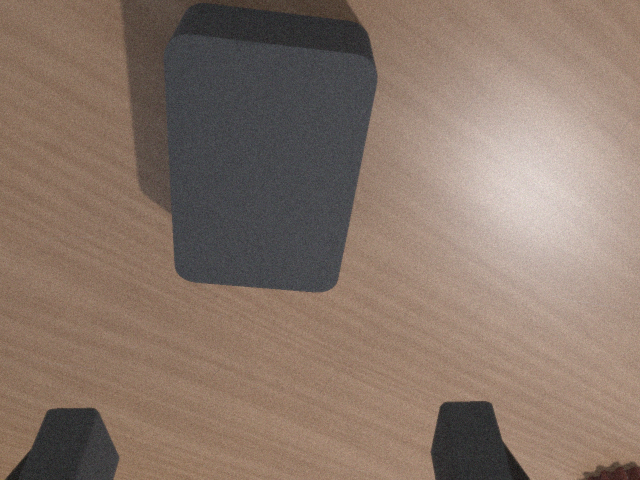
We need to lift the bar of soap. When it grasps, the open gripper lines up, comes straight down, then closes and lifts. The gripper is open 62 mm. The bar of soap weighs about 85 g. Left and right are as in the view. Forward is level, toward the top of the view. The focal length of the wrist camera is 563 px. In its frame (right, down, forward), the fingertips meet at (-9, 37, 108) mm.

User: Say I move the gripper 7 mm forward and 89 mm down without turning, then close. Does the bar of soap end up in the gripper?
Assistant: No.
